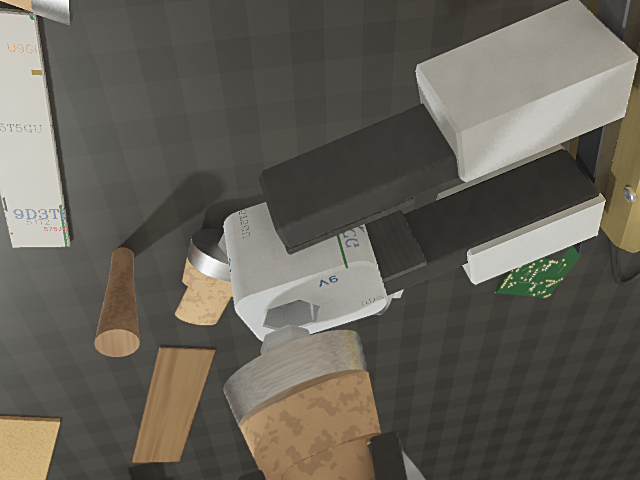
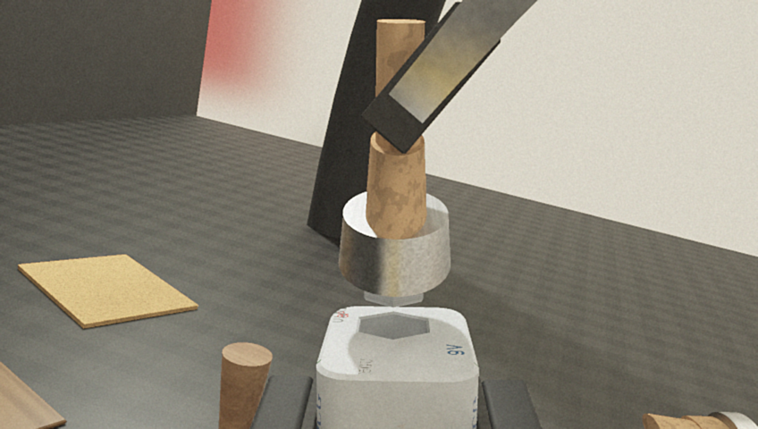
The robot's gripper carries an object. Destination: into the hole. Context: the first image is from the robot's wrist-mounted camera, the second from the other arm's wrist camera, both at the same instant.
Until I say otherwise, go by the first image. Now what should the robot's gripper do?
Tilt the object's tail end 7° left and 2° away from the camera, pivoting on its tip. Shift the object 3.7 mm right and 0.8 mm toward the camera. Then slide it straight in.
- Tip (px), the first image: x=283, y=338
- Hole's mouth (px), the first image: x=292, y=316
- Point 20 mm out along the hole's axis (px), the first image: x=304, y=379
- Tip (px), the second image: x=393, y=294
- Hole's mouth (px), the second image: x=393, y=324
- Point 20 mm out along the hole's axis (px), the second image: x=394, y=238
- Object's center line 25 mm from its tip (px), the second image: x=396, y=190
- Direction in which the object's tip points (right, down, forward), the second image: [-0.02, 0.95, 0.31]
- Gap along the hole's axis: 6.0 mm
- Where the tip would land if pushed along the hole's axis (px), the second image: x=393, y=319
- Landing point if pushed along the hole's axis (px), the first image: x=280, y=320
